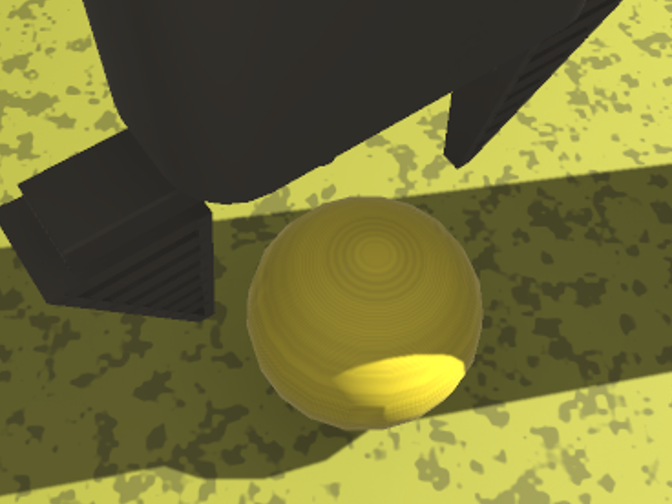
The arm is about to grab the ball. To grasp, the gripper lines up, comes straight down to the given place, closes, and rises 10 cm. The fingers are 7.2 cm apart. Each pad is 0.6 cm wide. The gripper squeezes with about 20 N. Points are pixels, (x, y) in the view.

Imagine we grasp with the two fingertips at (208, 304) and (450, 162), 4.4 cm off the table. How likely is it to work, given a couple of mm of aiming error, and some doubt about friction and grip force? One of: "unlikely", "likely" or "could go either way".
unlikely
